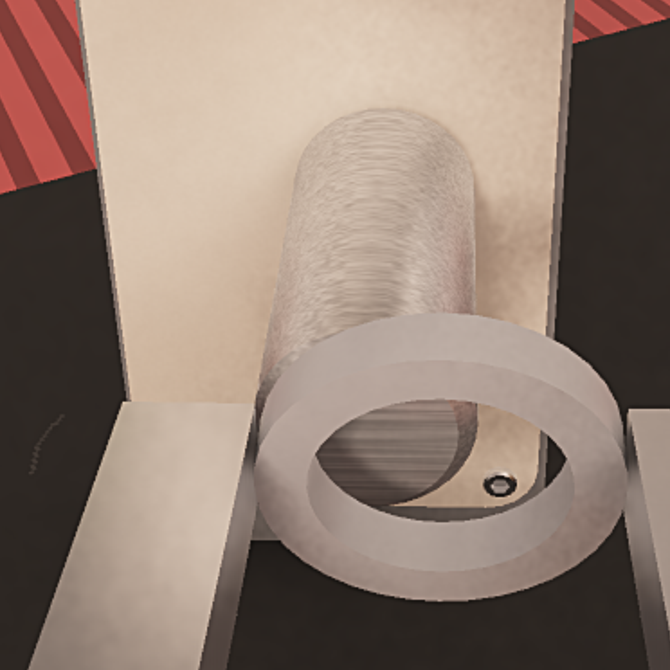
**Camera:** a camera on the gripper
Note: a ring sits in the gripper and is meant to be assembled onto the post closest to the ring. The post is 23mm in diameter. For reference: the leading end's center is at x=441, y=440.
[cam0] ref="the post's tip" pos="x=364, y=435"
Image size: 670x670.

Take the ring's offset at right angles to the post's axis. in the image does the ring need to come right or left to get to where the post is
left
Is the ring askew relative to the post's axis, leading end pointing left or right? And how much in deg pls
0°
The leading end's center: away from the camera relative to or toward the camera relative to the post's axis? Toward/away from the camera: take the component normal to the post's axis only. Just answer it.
toward
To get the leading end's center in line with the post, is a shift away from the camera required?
yes
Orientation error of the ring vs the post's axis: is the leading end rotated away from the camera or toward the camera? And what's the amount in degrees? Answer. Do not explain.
toward, 9°
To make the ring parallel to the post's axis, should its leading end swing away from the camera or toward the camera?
away
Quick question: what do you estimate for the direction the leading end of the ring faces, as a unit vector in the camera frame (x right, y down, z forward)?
[0.02, -0.68, 0.74]
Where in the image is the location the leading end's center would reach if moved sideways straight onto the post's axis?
x=358, y=512
